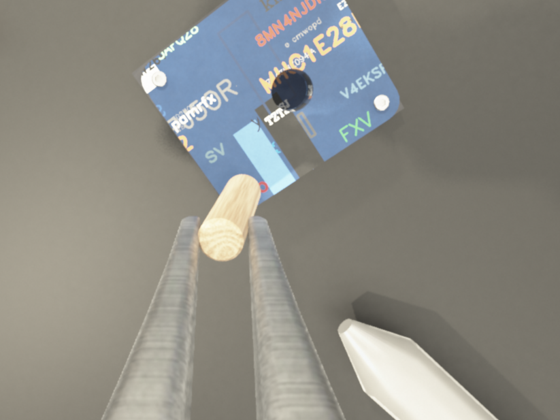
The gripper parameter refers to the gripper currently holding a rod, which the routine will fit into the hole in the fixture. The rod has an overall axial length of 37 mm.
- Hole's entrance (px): (292, 90)
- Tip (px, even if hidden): (243, 190)
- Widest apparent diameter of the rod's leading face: 31 px
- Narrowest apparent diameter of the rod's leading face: 29 px
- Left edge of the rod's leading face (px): (228, 190)
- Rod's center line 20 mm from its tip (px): (232, 214)
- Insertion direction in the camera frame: [0.06, -0.28, 0.96]
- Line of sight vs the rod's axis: 20°
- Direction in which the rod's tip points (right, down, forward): [0.18, -0.37, 0.91]
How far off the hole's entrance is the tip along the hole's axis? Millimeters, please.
Hard to tell from nearly end-on: about 0 to 9 mm. A side view would settle it.
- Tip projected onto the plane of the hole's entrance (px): (243, 186)
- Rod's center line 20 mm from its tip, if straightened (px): (242, 207)
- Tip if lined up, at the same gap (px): (294, 90)
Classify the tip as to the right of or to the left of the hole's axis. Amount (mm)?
14 mm left
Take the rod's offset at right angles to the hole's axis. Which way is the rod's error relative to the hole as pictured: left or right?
Left
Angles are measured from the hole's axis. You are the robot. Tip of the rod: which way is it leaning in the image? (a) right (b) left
a
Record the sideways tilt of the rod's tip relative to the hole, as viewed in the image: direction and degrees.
Right, 7°
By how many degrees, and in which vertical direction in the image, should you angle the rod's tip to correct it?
5° down
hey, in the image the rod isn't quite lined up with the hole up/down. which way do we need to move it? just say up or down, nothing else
up
